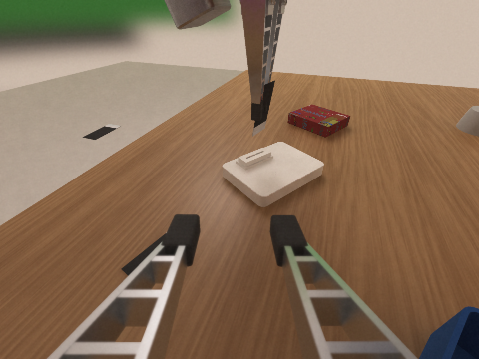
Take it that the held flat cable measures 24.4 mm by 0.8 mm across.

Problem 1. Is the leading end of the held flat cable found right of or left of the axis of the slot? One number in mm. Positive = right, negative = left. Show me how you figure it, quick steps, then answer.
Leading end at [258, 132], slot at [255, 154]
Gap along the axis ≈ 26.5 mm
Pushed straight in, it lands at [257, 153]
Its miss has a component of 2.1 px right
Scale that way ≈ 0.88 px/mm
Offset = 2.1 / 0.88 = 2.4 mm
Answer: +2.4
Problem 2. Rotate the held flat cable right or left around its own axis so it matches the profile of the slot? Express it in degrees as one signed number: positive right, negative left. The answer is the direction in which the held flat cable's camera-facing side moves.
-16
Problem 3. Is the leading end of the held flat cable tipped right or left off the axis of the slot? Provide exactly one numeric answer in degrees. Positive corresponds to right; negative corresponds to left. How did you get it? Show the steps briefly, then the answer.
Leading end at [258, 132]
50 mm back along its center line: [268, 85]
If it were straight, that would be at [261, 83]
The difference has a component of 6.7 px right
At about 1.08 px/mm, that's 6.7 / 1.08 = 6.2 mm
Its tail end leans asin(6.2 / 50) = 7° that way, so its leading end points left
Answer: -7
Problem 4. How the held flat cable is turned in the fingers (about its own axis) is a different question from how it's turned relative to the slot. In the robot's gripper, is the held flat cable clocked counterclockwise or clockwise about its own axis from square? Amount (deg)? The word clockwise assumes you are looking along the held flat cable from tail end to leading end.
Clockwise, 17°
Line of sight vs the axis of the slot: 59°
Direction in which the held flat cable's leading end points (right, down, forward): [-0.12, 0.74, 0.67]
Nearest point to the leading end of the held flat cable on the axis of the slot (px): [256, 133]
